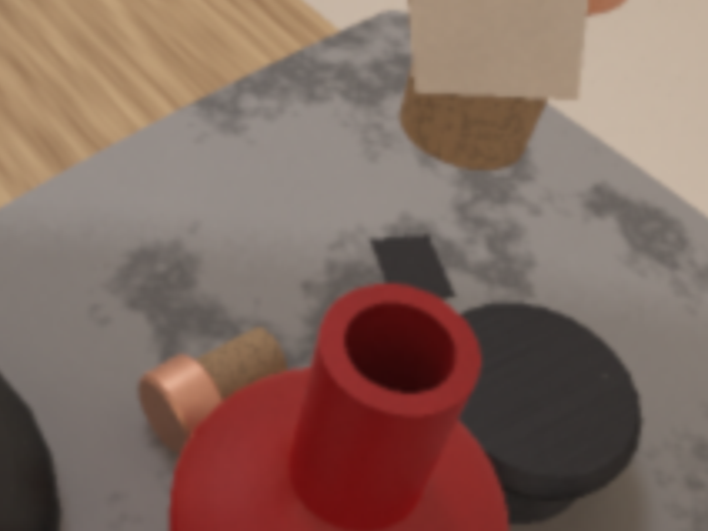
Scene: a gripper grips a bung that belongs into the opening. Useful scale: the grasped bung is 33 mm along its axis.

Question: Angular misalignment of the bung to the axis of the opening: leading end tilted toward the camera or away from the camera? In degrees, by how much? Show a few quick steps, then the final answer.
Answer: Leading end at (462, 128)
10 mm back along its center line: (489, 52)
If it were straight, that would be at (489, 54)
The difference has a component of 2.5 px away from the camera
At about 5.24 px/mm, that's 2.5 / 5.24 = 0.5 mm
Its tail end leans asin(0.5 / 10) = 3° that way, so its leading end points toward the camera
Answer: 3 deg toward
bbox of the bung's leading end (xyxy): [399, 90, 524, 170]
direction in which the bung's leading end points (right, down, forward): [-0.28, 0.61, 0.75]
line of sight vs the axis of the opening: 40 deg
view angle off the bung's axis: 56 deg
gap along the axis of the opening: 37.6 mm
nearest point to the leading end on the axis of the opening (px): (479, 132)
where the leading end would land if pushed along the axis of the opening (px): (387, 344)
